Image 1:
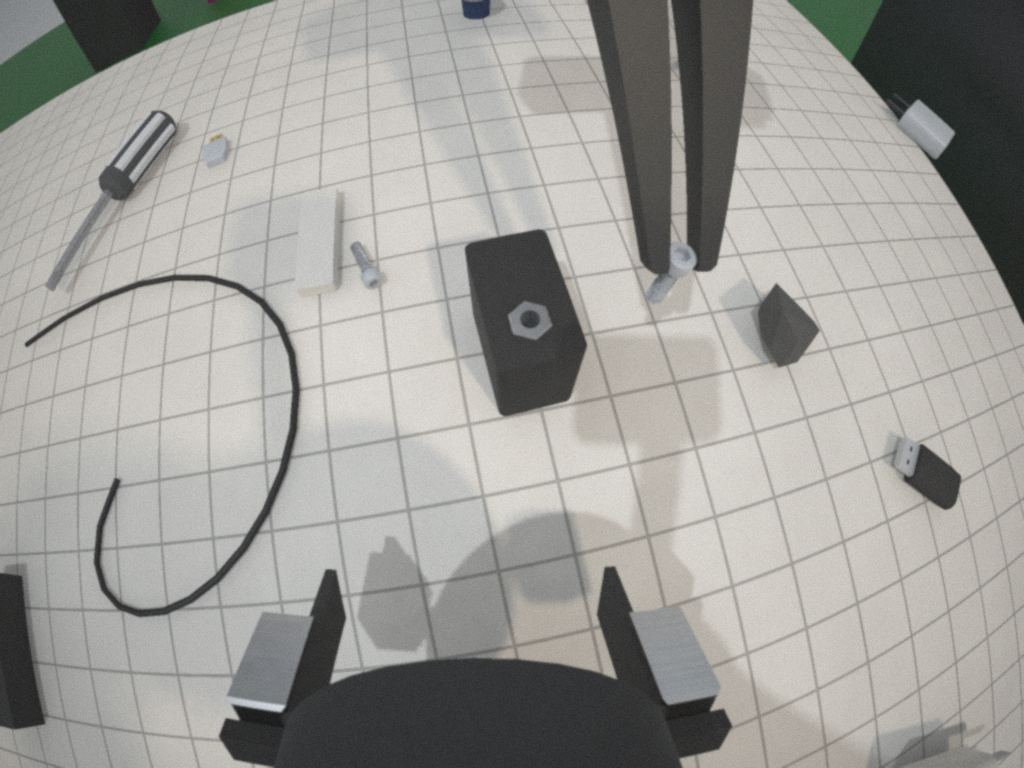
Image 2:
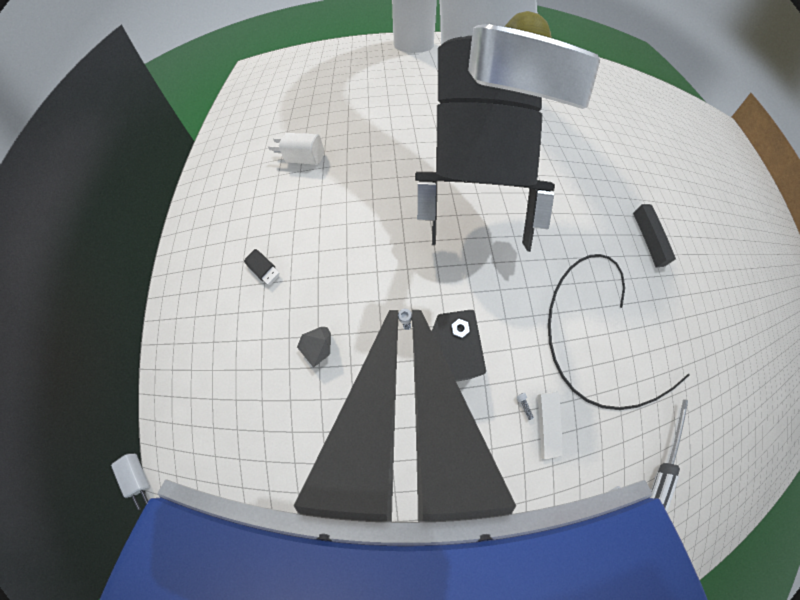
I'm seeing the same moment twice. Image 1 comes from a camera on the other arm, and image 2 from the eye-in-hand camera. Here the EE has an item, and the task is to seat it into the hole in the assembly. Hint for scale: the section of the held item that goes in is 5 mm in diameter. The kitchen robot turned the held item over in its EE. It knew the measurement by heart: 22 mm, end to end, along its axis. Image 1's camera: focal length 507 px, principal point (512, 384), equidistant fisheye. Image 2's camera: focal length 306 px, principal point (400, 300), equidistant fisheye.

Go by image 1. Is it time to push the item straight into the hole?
Not yet. Swing the item's rear end 5° left, pivoting on its tip. Shift the item 31 mm left and 15 mm towards the camera. Then guide it straight in.
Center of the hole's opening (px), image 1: (530, 319)
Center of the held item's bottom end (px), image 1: (654, 296)
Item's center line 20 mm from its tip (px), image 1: (679, 258)
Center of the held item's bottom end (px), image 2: (407, 326)
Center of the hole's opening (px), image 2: (460, 328)
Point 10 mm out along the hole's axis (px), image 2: (463, 324)
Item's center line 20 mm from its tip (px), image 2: (405, 316)
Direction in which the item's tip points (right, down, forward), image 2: [0.08, 0.37, 0.93]
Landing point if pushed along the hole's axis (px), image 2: (407, 328)
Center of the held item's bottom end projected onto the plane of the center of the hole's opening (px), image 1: (648, 308)
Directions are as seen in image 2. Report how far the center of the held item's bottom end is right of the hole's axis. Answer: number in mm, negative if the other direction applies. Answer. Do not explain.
-34
